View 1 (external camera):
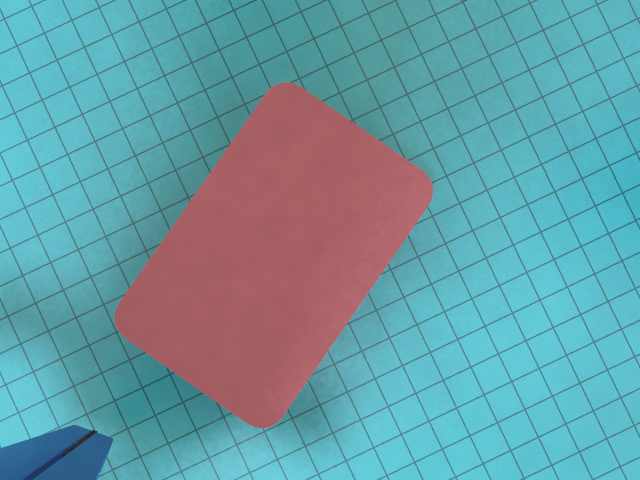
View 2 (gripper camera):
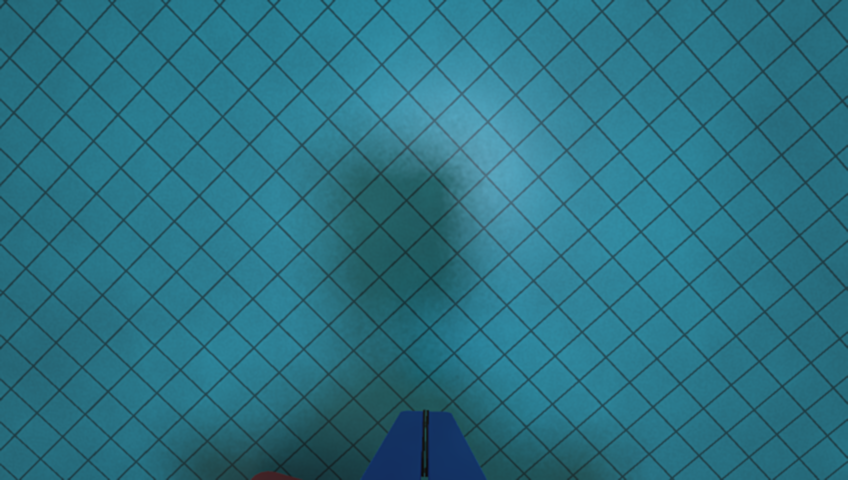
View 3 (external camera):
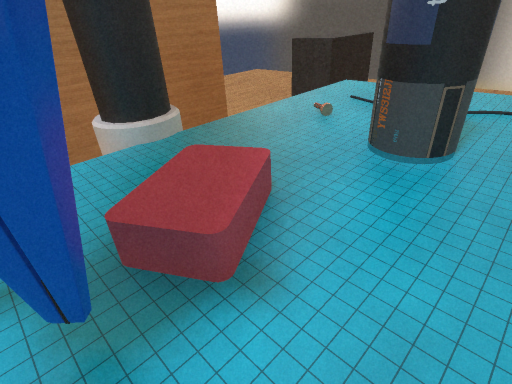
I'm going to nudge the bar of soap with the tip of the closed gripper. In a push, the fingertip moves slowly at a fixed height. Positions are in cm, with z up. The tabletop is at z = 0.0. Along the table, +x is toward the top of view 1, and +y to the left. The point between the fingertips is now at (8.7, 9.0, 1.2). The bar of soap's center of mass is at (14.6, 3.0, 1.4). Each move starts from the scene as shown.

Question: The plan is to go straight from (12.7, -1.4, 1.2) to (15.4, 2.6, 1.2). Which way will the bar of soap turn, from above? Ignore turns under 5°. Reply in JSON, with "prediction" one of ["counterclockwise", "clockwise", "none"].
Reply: {"prediction": "counterclockwise"}

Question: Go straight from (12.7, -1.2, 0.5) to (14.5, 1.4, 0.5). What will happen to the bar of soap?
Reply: It slides, and turns counterclockwise by about 15° (seen from above).
